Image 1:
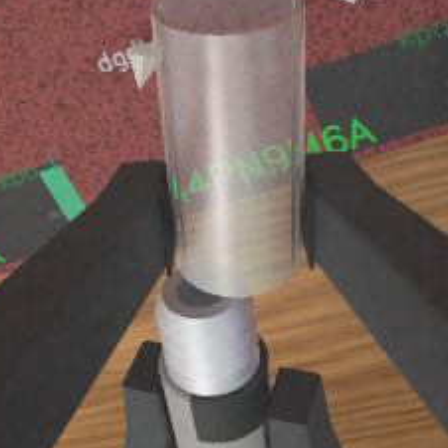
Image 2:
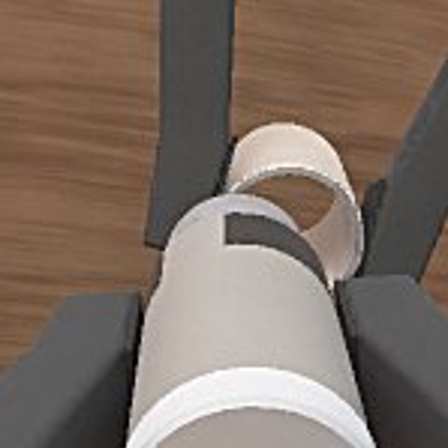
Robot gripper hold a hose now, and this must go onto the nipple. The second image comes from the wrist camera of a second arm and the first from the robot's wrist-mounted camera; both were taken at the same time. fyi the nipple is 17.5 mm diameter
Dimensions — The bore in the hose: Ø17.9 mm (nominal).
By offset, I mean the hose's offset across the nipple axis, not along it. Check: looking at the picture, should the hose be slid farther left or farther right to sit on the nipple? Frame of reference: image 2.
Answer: Farther left
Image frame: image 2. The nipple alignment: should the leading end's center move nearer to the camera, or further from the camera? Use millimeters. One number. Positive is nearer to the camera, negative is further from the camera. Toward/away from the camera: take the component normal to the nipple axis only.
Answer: 1.7
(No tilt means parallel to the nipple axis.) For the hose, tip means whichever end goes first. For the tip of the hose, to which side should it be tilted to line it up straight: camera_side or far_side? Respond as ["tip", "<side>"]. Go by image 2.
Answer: ["tip", "far_side"]
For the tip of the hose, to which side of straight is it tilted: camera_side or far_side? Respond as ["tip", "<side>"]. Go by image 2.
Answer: ["tip", "camera_side"]
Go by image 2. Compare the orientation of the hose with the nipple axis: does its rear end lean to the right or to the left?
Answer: Right
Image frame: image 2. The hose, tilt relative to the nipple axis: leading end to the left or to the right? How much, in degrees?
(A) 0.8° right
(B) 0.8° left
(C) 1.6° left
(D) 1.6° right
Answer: C
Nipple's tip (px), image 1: (201, 288)
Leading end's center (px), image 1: (239, 254)
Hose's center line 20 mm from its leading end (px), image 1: (234, 150)
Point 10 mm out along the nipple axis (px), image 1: (194, 245)
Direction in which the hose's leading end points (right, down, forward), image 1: [0.06, 0.77, 0.63]
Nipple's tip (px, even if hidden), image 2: (235, 252)
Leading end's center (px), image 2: (288, 239)
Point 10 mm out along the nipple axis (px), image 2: (234, 231)
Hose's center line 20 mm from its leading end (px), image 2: (285, 210)
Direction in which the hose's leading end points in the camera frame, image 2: [-0.03, 0.31, -0.95]
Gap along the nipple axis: 8.4 mm
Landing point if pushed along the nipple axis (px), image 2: (292, 257)
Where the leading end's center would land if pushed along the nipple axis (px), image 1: (243, 290)
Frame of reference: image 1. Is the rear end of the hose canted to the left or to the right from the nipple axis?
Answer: Right
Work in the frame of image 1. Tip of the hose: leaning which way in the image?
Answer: Left
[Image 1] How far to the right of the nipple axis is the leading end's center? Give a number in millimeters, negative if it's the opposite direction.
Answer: 7.0
